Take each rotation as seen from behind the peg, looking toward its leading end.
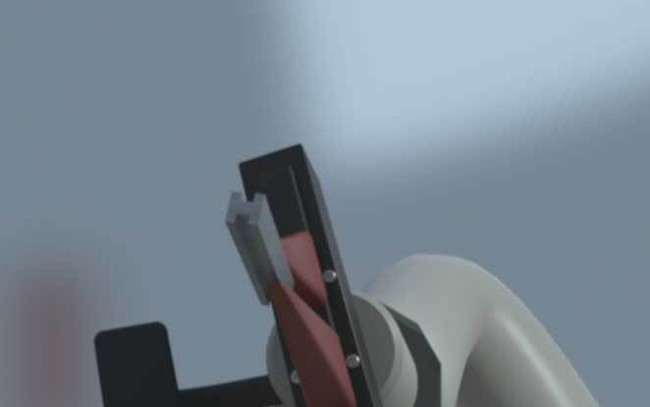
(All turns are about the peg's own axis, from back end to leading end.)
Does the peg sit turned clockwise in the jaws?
no
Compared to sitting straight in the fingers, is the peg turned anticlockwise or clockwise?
anticlockwise
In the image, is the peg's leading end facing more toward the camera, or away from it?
toward
